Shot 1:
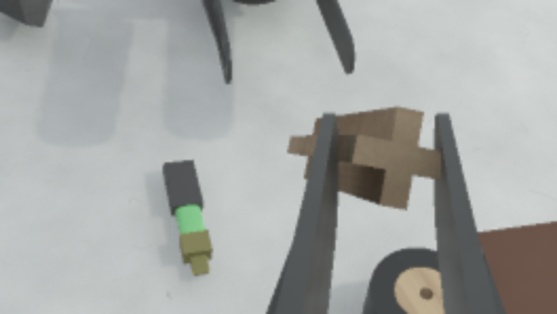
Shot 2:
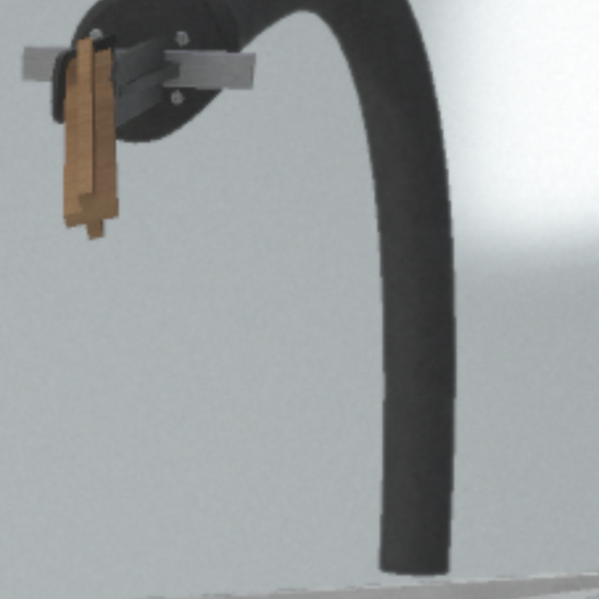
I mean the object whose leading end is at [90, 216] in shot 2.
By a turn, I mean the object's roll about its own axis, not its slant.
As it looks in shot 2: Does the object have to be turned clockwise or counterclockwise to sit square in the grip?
clockwise
